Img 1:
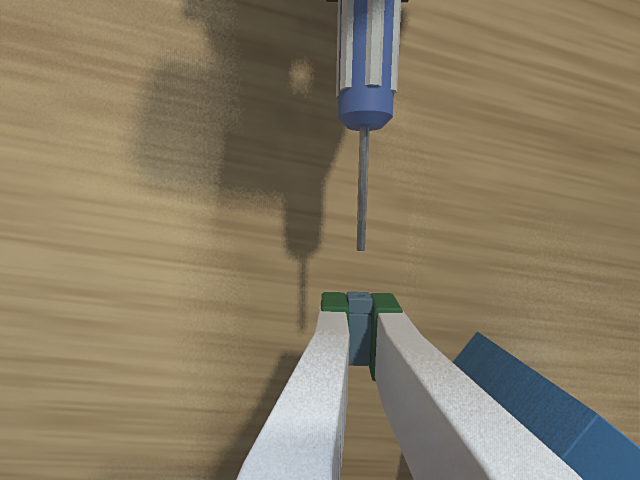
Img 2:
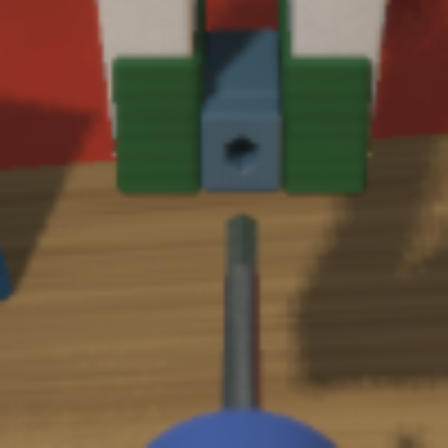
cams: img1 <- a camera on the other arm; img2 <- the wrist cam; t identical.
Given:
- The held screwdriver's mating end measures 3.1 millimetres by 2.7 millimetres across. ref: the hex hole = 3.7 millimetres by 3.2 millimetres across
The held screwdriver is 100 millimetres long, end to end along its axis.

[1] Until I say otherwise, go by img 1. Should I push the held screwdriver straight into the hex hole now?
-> Yes. It's lined up and straight, so guide it straight in.

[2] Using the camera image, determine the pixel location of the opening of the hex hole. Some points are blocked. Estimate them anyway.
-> (359, 295)

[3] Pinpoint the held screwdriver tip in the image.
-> (360, 250)

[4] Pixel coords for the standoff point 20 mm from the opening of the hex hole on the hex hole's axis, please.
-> (361, 237)

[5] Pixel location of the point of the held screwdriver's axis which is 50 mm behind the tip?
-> (365, 94)

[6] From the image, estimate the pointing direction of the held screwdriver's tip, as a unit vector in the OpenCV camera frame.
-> [-0.02, 0.99, 0.13]

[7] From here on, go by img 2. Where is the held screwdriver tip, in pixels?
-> (241, 226)

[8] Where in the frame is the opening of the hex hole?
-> (241, 154)

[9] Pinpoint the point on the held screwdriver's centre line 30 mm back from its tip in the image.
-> (241, 407)

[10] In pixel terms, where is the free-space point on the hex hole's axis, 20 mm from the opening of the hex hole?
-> (241, 250)

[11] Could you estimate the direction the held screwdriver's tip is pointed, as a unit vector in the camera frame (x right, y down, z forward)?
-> [0.00, -0.56, 0.83]

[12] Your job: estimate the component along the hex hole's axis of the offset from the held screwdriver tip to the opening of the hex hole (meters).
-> 0.0155 m

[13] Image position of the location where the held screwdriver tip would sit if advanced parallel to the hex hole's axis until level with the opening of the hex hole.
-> (241, 154)

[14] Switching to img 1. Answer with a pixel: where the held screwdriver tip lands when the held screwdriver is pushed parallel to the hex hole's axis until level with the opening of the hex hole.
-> (359, 295)
